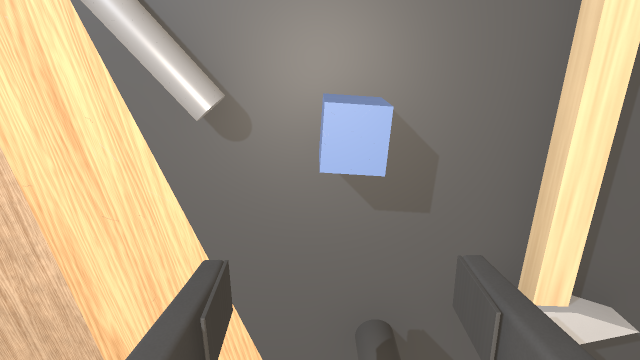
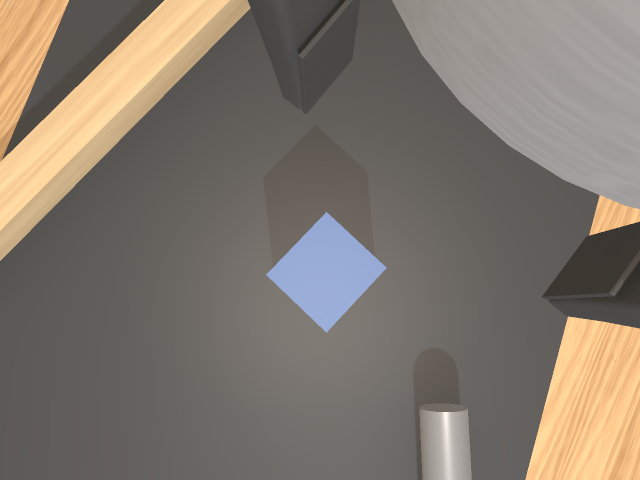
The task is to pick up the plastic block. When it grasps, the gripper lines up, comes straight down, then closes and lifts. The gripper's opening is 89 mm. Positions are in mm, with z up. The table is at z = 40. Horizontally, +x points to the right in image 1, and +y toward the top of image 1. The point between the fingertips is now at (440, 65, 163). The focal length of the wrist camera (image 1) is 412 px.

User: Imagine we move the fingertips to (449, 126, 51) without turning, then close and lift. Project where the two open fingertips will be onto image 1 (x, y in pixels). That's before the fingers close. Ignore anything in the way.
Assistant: (273, 96) and (419, 94)

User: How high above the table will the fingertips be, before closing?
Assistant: 11 mm

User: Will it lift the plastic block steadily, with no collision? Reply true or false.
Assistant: true

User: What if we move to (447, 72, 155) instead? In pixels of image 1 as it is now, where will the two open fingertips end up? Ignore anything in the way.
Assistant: (251, 259) and (467, 255)

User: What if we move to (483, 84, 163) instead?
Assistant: (339, 241) and (569, 237)

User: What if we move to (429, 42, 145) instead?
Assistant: (218, 307) and (413, 304)

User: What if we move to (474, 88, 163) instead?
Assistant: (316, 231) and (549, 227)

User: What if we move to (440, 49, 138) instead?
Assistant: (243, 286) and (434, 283)

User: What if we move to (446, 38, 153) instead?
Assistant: (252, 325) and (453, 321)
